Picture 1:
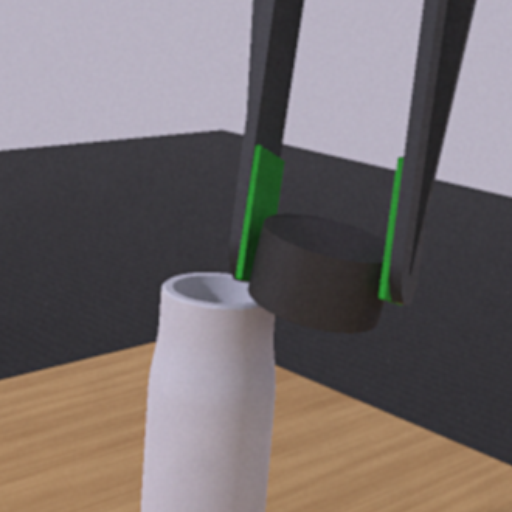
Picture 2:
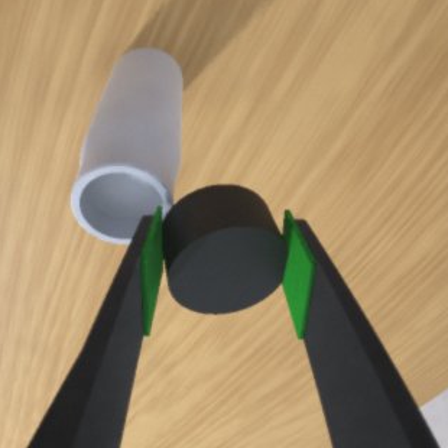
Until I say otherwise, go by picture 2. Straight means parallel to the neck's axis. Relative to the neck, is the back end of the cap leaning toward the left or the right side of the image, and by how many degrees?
Toward the right side, 9 degrees

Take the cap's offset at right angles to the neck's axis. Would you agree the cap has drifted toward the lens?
No

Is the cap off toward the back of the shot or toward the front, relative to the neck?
Toward the back

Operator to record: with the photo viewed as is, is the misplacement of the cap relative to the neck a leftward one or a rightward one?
Rightward
